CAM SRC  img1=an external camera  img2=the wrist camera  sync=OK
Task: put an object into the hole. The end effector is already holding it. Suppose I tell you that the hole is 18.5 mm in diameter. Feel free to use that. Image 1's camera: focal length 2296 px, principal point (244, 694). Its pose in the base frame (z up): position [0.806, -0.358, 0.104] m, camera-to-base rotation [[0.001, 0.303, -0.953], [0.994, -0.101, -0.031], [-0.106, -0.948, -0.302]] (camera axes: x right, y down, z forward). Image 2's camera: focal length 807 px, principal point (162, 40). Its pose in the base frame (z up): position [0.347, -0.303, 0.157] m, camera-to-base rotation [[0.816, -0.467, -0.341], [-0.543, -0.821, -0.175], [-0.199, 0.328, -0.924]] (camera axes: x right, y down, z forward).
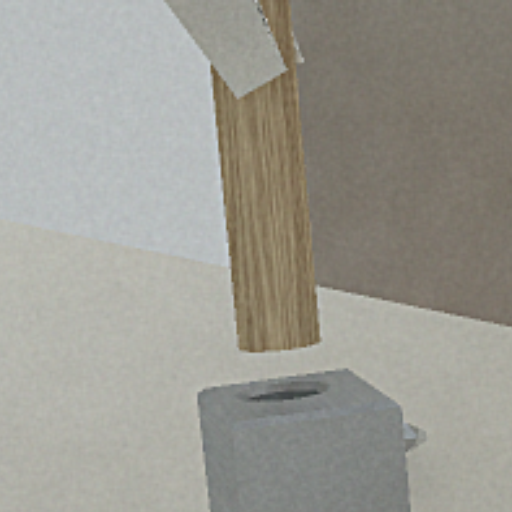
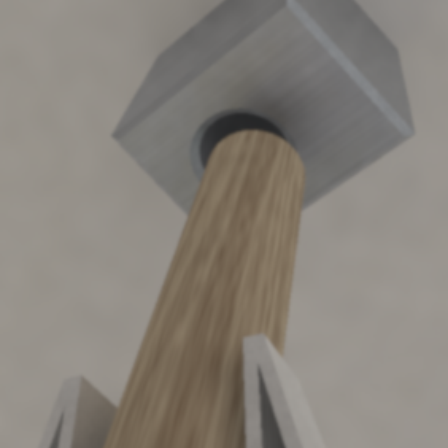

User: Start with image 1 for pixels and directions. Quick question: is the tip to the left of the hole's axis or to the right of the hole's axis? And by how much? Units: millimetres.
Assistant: Right, 0.3 mm

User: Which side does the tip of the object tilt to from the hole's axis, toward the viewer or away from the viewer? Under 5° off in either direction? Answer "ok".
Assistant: ok

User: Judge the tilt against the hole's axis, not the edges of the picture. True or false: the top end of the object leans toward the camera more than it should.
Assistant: False

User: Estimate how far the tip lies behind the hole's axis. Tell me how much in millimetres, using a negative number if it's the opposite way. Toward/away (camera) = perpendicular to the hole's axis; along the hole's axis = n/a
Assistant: -4.3

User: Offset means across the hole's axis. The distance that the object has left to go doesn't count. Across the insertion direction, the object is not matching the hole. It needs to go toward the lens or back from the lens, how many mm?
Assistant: Back from the lens, 4.3 mm.
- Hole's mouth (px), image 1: (282, 391)
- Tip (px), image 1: (279, 345)
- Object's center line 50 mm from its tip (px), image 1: (257, 112)
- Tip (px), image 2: (255, 174)
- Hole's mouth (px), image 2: (243, 158)
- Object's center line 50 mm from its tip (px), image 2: (209, 363)
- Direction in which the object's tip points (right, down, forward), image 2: [0.23, -0.34, 0.91]
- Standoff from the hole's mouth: 11.0 mm
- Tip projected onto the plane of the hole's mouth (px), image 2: (260, 147)
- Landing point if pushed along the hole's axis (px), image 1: (284, 394)

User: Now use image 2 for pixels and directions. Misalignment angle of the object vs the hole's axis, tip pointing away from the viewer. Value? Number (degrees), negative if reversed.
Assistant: -1
